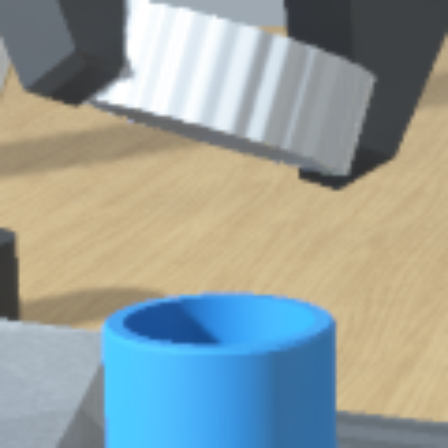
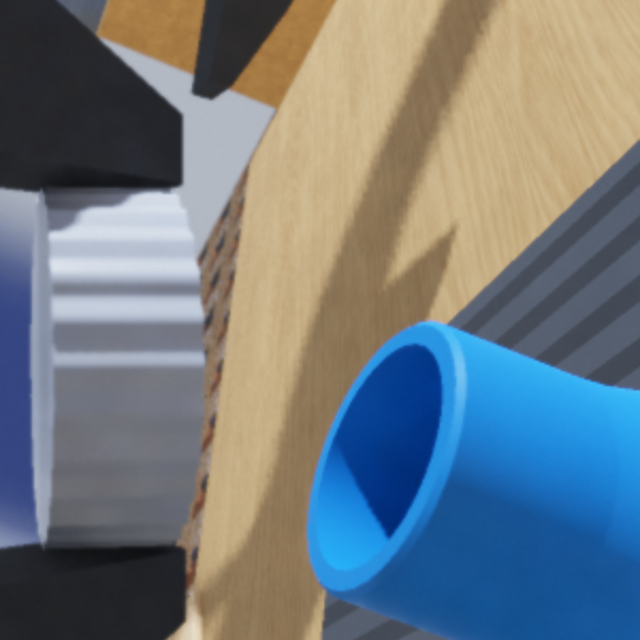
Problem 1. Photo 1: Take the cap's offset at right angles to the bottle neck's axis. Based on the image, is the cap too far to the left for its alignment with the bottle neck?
Yes
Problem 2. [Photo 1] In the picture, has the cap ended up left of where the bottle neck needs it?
Yes
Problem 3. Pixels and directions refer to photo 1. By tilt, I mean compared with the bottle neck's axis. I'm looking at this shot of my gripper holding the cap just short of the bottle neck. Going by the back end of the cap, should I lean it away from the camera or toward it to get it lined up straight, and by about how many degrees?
Toward the camera, 13°
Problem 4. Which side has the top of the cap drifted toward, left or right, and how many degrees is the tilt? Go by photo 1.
Right, 17°
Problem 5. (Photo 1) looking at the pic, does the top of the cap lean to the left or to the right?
right
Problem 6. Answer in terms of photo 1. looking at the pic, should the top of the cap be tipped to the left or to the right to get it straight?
left
